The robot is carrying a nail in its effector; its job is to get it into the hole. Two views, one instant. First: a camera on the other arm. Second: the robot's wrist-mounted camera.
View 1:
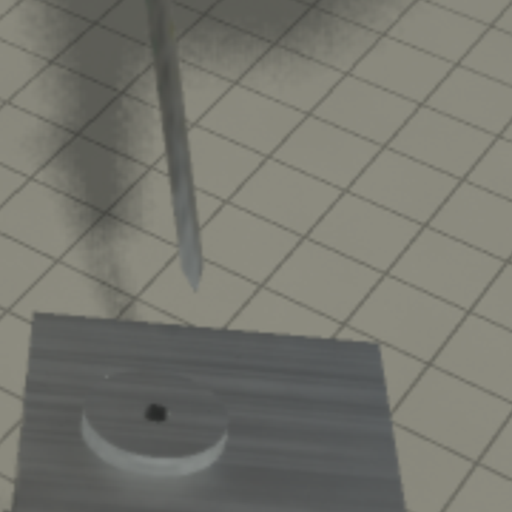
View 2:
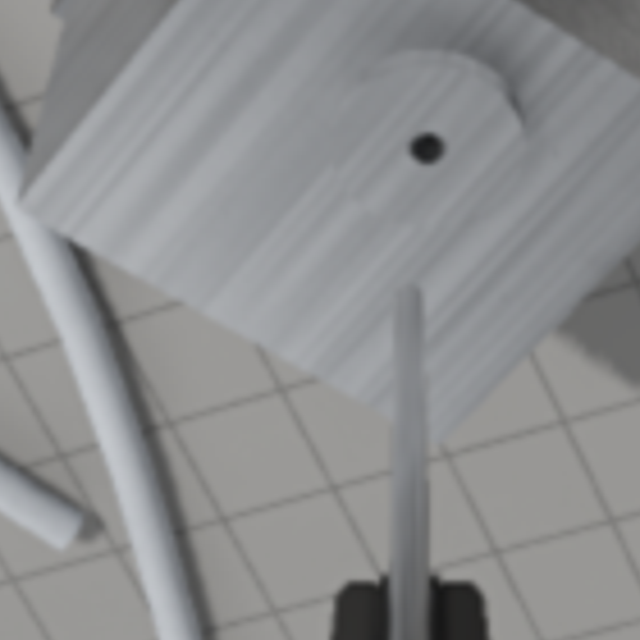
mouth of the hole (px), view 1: (155, 413)
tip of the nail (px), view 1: (195, 290)
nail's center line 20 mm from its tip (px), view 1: (176, 138)
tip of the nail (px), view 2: (409, 282)
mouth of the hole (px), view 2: (427, 148)
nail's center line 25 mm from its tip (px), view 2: (409, 412)
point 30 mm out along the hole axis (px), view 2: (430, 384)
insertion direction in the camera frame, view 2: [0.00, -0.49, 0.87]
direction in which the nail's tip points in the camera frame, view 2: [0.00, -0.20, 0.98]
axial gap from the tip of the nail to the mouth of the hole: 17 mm
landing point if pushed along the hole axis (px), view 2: (409, 159)
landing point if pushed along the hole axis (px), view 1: (172, 417)
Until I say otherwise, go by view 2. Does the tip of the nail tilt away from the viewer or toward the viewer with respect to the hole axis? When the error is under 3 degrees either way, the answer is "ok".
away
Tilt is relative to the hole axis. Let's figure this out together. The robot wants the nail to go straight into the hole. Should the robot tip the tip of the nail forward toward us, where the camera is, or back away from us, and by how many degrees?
Forward toward us, 18 degrees.
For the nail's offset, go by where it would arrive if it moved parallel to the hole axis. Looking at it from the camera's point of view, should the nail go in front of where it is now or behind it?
front
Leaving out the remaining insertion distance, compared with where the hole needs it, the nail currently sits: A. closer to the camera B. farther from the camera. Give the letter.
B
